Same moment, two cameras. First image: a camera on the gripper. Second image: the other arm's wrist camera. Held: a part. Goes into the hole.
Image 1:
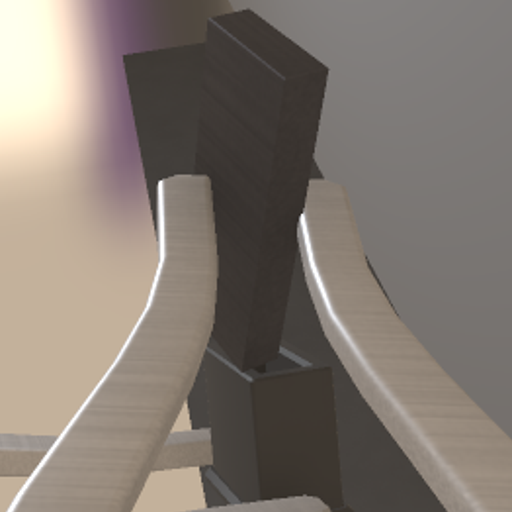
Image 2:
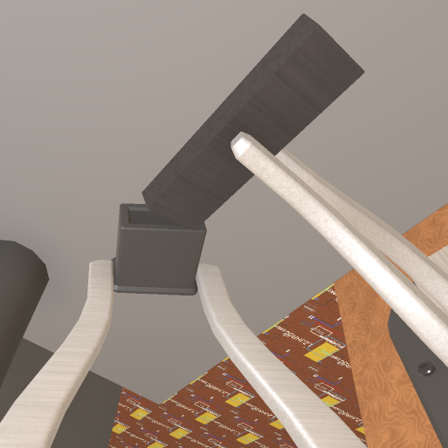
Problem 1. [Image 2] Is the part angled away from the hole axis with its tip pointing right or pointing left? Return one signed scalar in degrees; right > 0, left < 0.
-33

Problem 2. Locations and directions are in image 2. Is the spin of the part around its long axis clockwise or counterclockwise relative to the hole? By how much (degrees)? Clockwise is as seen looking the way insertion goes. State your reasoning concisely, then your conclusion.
Across its tip, its midline runs from (144, 200) to (190, 222)
Matched to the hole, that would run from (142, 196) to (192, 227)
So it's rolled about 13° counterclockwise
Answer: 13° counterclockwise

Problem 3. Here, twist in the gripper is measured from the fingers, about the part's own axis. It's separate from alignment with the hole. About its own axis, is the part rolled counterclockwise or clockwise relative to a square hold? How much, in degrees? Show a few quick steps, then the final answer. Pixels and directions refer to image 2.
Across its tip, its midline runs from (144, 200) to (190, 222)
Square in the fingers, that would run from (143, 192) to (192, 232)
So it's rolled about 29° counterclockwise
Answer: 29° counterclockwise

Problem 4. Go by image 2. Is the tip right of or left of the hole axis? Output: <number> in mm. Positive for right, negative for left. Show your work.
Tip at (168, 212), hole at (161, 216)
Gap along the axis ≈ 5.0 mm
Pushed straight in, it lands at (165, 227)
Its miss has a component of 5.6 px right
Scale that way ≈ 3.64 px/mm
Offset = 5.6 / 3.64 = 1.5 mm
Answer: 1.5

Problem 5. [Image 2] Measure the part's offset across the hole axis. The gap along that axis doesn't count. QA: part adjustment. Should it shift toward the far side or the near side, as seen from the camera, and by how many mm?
Far side, 5.3 mm
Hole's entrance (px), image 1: (263, 354)
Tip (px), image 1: (228, 329)
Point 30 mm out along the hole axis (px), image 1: (246, 164)
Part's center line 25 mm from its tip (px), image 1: (245, 201)
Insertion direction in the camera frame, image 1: [0.10, 0.99, 0.07]
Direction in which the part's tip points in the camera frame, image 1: [-0.02, 0.81, 0.59]
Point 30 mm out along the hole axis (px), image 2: (178, 111)
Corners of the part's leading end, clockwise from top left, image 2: (141, 192), (187, 215), (194, 231), (147, 209)
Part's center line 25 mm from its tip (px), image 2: (239, 140)
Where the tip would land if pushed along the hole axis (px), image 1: (231, 360)

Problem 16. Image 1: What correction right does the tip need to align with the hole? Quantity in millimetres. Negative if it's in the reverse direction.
5.0

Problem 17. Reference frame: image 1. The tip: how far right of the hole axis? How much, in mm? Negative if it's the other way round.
-5.0

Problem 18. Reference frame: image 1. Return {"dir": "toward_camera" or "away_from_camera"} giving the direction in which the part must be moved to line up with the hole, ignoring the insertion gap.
{"dir": "away_from_camera"}

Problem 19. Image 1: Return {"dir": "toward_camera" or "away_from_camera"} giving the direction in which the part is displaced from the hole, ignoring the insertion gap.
{"dir": "toward_camera"}
